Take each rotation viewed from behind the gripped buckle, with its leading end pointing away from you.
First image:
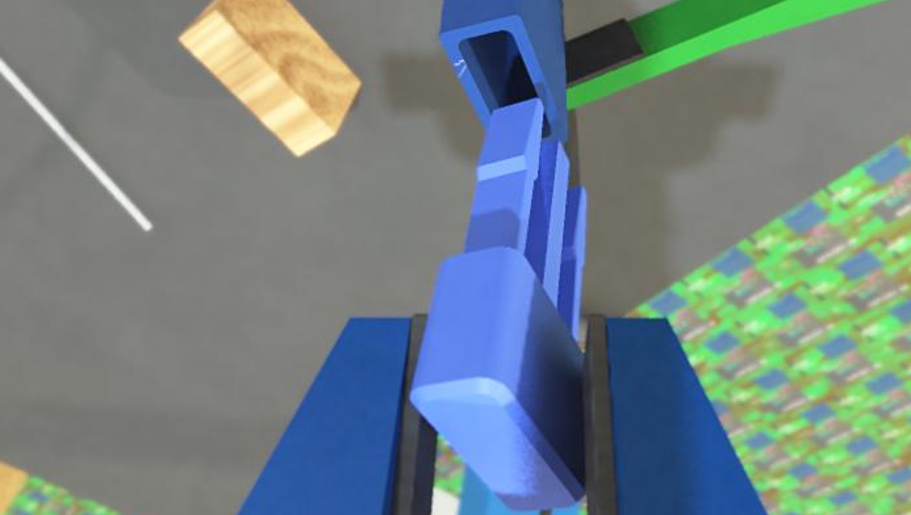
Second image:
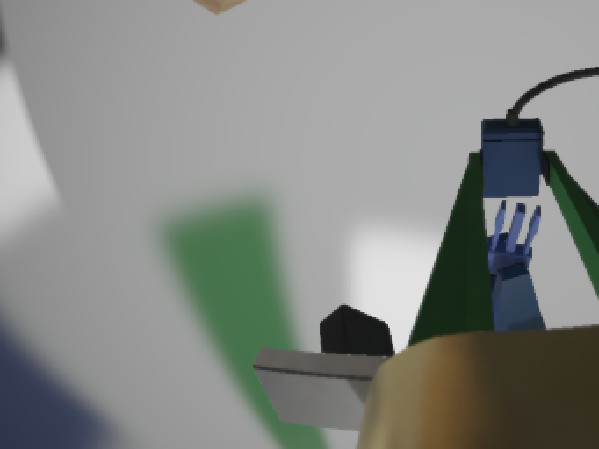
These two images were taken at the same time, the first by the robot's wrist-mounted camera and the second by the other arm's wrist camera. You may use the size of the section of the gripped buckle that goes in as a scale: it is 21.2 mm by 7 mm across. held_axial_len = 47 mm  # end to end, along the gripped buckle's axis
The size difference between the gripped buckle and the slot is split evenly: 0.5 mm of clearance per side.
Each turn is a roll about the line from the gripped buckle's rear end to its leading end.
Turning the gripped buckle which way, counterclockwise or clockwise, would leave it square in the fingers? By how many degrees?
23° clockwise
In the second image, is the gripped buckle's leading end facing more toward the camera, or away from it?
toward
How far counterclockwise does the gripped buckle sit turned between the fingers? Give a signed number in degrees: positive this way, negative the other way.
23
